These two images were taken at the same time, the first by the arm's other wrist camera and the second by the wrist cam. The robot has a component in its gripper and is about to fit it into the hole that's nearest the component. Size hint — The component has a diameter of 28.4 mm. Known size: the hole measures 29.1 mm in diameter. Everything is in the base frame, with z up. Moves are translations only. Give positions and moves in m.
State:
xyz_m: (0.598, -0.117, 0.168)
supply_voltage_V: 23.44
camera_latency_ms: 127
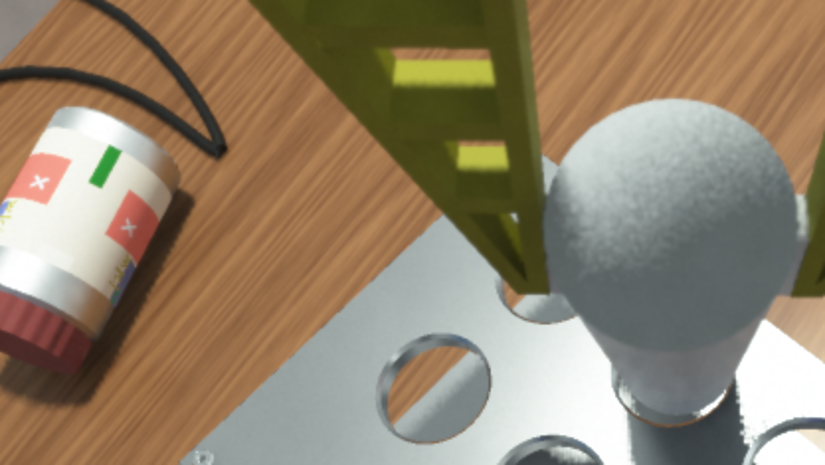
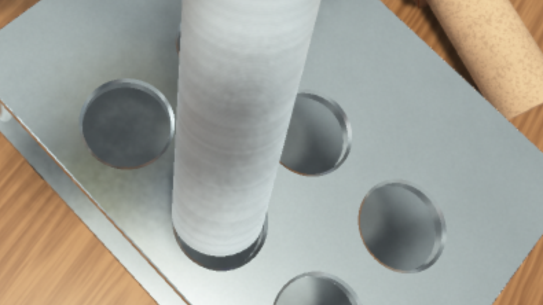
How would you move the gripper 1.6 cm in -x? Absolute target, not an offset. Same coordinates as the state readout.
(0.582, -0.117, 0.168)
